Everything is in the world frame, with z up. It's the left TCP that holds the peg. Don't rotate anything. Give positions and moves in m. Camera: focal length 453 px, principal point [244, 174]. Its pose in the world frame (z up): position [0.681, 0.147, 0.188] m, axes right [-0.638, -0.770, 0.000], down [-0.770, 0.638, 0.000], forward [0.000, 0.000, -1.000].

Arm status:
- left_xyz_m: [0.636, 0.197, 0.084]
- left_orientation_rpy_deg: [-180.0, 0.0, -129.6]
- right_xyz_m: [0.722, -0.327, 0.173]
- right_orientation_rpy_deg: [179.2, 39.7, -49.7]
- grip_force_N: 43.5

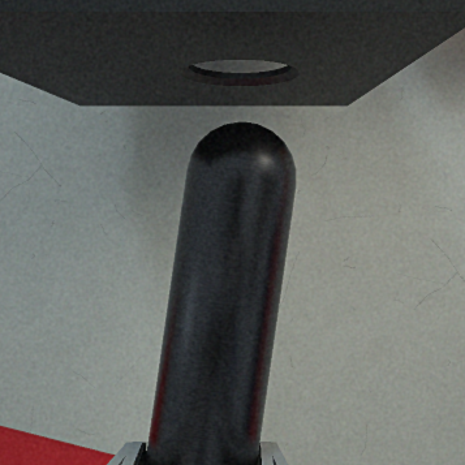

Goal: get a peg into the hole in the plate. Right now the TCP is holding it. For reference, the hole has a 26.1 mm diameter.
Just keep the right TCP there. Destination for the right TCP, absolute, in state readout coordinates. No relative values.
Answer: [0.722, -0.327, 0.173]
